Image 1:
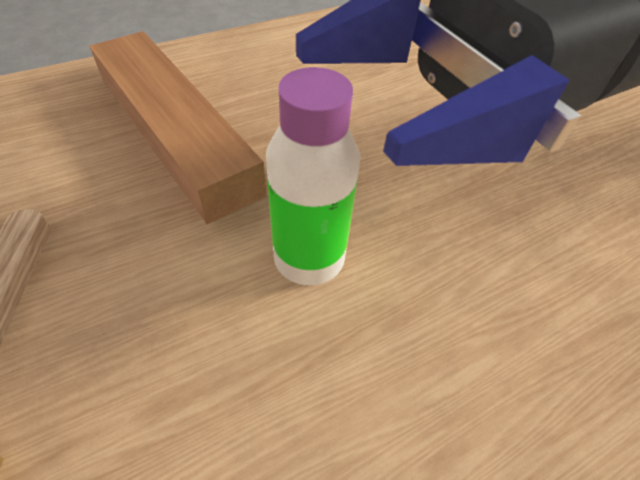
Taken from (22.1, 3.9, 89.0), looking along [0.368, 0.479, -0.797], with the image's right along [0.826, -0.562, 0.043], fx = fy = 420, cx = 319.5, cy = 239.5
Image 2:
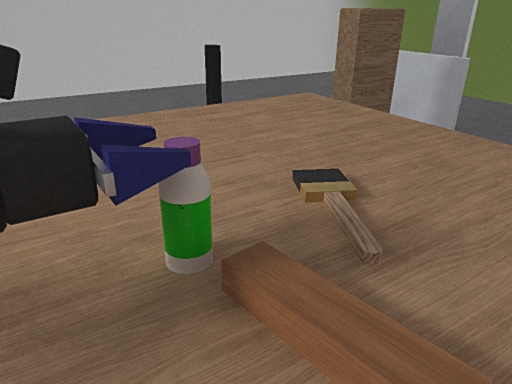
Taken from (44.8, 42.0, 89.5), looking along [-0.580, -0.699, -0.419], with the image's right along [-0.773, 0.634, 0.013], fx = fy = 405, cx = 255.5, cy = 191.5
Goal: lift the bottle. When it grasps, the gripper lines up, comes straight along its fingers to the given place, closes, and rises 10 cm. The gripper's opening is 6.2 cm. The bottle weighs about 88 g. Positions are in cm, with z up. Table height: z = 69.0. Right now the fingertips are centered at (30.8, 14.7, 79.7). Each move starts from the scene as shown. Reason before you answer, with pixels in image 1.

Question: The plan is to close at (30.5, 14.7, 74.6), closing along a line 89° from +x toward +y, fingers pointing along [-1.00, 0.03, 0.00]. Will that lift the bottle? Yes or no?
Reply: Open fingertips: (291, 152) and (364, 236)
Their height above the table: 5.6 cm
Way in: clear.
The fingers overlap it by 1.7 cm from their tips.
Width at the pads: 4.0 cm
Once gripped, the pads press on it about 10° from head-on.
Weight: about 88 g
Center of mass: (311, 197)
The pads can hold that.
Answer: Yes

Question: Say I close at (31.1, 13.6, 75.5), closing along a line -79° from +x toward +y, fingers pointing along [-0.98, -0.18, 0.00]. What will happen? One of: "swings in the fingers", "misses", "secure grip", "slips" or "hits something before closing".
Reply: Open fingertips: (303, 152) and (406, 227)
Their height above the table: 6.5 cm
Way in: a finger hits the bottle at (318, 148).
Answer: hits something before closing

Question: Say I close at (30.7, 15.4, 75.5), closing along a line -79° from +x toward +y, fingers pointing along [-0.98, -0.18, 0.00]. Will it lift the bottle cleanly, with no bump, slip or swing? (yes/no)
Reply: Open fingertips: (276, 134) and (371, 204)
Their height above the table: 6.5 cm
Way in: clear.
The fingers overlap it by 1.5 cm from their tips.
Width at the pads: 3.9 cm
Once gripped, the pads press on it about 15° from head-on.
Weight: about 88 g
Center of mass: (311, 197)
The pads can hold that.
Answer: yes

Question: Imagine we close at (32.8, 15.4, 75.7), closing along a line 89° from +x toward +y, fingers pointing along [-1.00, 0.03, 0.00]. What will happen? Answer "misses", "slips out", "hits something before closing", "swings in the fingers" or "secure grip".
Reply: Open fingertips: (321, 112) and (398, 188)
Their height above the table: 6.7 cm
Way in: clear.
Between the pads: nothing. They close 0.5 cm short of it.
Answer: misses
